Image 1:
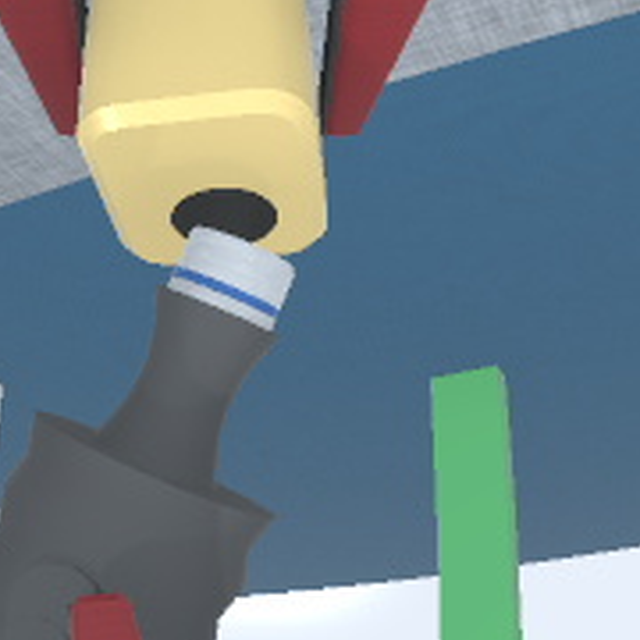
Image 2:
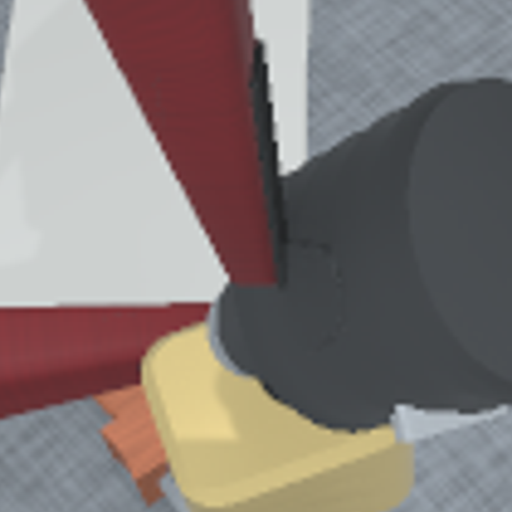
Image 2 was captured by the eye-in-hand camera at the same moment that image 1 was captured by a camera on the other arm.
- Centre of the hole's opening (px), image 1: (224, 218)
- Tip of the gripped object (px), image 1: (244, 248)
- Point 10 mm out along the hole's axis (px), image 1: (225, 279)
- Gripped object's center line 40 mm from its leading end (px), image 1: (124, 529)
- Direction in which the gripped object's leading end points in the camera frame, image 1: [0.39, -0.92, 0.07]
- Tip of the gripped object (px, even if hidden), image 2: (251, 330)
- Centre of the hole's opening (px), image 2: (305, 364)
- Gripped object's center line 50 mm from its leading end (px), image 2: (405, 273)
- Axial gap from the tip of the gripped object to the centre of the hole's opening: 9.3 mm
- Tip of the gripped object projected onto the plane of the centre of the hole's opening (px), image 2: (258, 359)
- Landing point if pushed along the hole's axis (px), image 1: (243, 190)
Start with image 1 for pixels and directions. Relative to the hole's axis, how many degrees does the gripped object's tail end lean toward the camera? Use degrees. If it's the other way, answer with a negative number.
-25
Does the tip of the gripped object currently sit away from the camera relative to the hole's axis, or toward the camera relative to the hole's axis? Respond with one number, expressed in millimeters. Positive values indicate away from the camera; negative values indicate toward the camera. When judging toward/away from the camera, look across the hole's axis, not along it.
-6.8
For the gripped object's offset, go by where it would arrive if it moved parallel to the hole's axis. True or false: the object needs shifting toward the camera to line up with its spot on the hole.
False
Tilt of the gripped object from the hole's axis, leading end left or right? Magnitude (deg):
Right, 24°
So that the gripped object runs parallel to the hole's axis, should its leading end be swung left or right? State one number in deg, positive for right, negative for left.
-24
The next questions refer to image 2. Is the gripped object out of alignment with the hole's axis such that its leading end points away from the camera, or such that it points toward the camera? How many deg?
Away, 26°
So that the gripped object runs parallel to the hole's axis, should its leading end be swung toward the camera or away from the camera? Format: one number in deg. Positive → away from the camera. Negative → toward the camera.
-26
